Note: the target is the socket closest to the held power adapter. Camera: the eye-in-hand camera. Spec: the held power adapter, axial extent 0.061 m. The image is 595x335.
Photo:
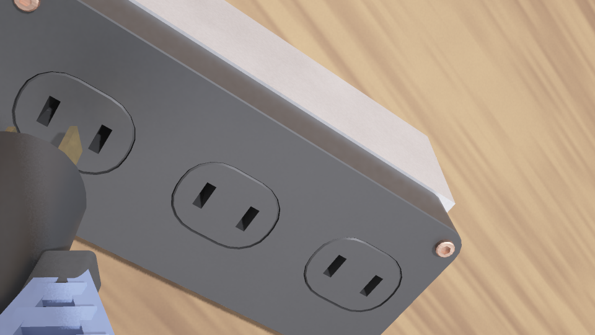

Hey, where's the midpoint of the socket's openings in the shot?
(74, 125)
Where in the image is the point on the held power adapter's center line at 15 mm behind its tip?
(22, 178)
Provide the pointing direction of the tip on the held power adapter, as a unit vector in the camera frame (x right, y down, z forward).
[-0.07, -0.56, 0.82]
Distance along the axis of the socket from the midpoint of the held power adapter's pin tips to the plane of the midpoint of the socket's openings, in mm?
9 mm
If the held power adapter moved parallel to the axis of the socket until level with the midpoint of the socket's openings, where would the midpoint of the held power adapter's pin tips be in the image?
(60, 121)
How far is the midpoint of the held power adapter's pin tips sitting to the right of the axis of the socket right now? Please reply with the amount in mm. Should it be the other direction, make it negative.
-3
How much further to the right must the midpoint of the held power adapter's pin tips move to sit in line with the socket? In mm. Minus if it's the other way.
+3
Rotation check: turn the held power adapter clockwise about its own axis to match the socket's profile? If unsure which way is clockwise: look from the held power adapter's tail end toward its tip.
yes
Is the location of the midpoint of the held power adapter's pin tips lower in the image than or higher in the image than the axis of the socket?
higher
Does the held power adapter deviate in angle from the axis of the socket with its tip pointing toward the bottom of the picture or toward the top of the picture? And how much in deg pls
6.7° up
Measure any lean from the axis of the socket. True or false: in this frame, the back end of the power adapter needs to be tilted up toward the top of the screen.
True
